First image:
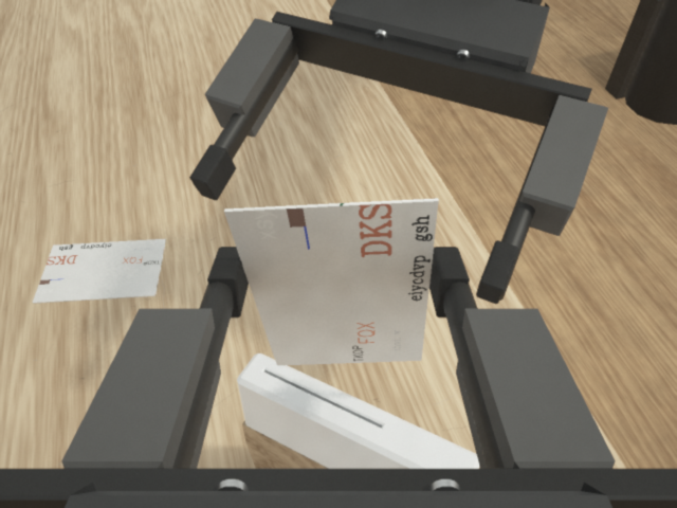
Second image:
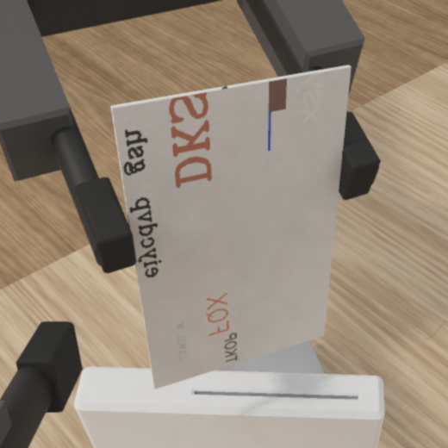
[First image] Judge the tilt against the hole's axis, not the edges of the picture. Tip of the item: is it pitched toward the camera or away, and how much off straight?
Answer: Away, 7°
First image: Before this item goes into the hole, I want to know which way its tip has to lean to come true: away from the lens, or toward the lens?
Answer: Toward the lens
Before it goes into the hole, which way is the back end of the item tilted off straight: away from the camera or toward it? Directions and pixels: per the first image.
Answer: The back end is tilted 7° toward the camera.
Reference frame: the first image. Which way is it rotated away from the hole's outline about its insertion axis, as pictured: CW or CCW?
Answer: CCW
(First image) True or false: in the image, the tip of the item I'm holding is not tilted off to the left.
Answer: True
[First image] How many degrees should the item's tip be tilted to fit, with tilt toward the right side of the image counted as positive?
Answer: -5°
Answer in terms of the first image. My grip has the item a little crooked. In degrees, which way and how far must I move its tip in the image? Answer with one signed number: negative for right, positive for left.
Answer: 5°
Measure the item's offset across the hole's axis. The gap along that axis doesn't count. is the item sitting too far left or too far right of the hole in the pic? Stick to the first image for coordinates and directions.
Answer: too far right
